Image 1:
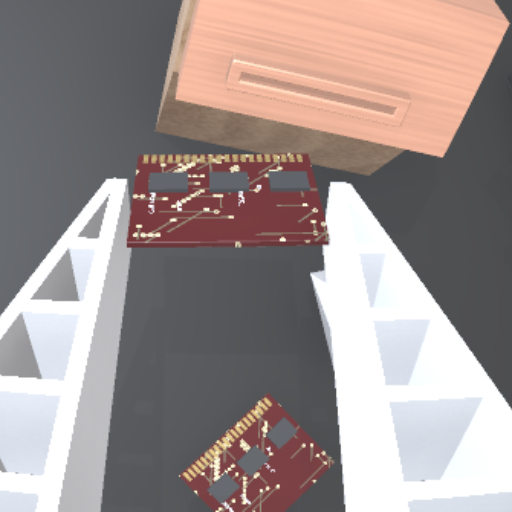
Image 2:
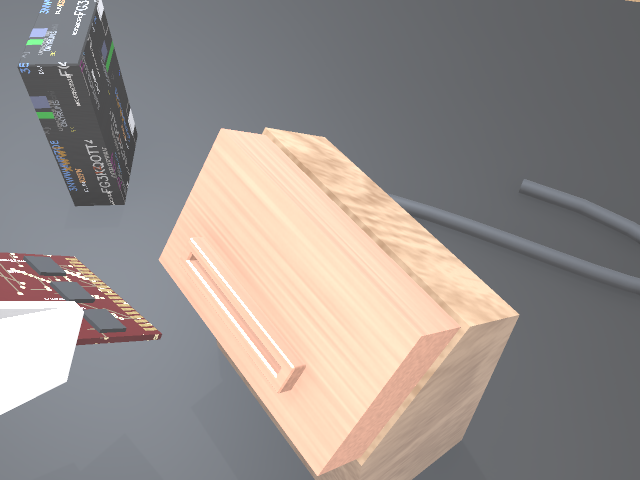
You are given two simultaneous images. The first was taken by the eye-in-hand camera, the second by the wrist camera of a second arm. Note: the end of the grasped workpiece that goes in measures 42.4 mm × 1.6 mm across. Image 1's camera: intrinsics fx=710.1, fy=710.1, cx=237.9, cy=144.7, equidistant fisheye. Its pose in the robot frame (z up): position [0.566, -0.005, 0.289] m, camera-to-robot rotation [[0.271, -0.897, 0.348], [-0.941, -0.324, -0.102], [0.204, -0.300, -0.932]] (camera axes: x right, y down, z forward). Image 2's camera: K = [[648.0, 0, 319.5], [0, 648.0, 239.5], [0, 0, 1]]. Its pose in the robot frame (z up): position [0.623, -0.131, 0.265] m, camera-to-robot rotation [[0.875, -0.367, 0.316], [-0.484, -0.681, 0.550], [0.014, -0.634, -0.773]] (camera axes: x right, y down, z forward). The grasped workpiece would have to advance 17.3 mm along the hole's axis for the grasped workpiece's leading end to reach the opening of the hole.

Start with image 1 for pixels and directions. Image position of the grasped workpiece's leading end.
(223, 156)
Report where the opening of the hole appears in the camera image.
(320, 95)
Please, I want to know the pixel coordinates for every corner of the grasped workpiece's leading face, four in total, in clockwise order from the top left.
(139, 154), (307, 153), (306, 158), (139, 160)
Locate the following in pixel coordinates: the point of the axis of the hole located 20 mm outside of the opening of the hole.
(328, 140)
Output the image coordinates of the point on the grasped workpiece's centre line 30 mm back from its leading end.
(227, 228)
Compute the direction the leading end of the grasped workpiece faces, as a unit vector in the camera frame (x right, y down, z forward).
[-0.05, -0.50, 0.87]
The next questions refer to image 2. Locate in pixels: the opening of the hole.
(230, 310)
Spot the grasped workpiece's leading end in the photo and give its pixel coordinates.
(115, 295)
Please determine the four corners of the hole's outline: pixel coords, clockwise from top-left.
(190, 254), (280, 368), (275, 375), (187, 260)
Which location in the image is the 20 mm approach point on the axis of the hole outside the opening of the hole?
(166, 319)
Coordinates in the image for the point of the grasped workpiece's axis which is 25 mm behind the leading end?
(25, 295)
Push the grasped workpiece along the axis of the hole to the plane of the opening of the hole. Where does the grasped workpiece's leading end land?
(169, 290)
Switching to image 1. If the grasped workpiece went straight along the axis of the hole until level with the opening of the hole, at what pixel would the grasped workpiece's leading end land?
(224, 117)
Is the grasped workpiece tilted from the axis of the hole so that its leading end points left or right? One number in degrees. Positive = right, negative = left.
-3
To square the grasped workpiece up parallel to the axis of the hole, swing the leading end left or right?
Right
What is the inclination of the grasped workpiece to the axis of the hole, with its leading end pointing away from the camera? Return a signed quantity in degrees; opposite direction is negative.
6
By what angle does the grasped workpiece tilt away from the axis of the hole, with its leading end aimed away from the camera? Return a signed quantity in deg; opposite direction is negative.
6
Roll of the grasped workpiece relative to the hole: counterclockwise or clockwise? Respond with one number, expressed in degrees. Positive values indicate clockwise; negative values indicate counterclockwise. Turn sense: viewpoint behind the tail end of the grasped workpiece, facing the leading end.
-13
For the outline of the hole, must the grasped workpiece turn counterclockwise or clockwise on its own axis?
Clockwise
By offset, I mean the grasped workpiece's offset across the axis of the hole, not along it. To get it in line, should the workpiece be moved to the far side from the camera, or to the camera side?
To the camera side, 5.0 mm.
